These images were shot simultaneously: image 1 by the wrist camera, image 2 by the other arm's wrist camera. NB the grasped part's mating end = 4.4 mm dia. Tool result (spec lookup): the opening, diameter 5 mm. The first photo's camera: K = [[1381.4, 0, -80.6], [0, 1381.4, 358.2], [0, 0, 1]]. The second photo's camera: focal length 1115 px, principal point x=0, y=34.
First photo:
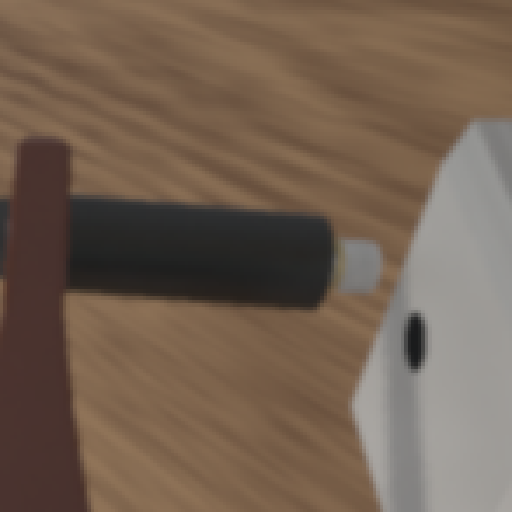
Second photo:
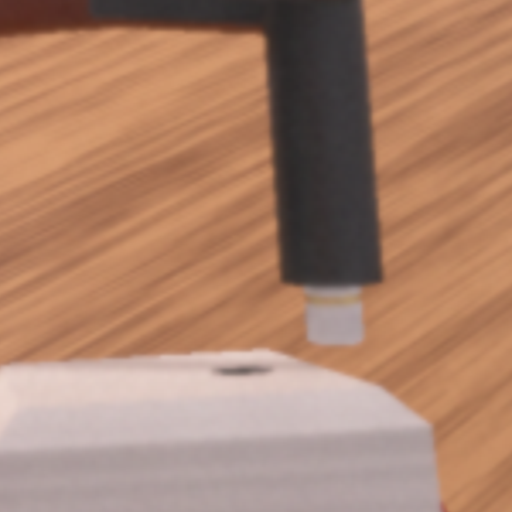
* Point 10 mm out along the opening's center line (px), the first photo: x=292, y=341
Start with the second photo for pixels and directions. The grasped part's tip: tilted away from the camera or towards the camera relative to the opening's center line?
Away
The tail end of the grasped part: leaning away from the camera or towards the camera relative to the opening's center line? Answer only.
Towards
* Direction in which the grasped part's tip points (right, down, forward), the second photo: [0.05, 1.00, -0.08]
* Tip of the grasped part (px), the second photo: x=335, y=339
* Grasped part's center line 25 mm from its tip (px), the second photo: x=314, y=33
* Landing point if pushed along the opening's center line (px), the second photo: x=338, y=367
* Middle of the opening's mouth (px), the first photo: x=415, y=341
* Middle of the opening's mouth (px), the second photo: x=242, y=371
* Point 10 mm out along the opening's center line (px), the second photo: x=231, y=246
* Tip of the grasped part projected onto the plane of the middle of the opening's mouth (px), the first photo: x=395, y=267
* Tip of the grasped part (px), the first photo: x=370, y=267
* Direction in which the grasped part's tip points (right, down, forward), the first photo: [0.99, 0.07, 0.10]
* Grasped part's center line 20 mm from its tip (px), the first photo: x=138, y=248
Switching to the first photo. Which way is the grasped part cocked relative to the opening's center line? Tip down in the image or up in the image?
Down
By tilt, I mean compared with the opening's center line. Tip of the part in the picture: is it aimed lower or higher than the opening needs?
lower
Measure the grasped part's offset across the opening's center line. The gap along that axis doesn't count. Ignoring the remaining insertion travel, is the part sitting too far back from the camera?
Yes.
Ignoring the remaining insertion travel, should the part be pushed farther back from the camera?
No.
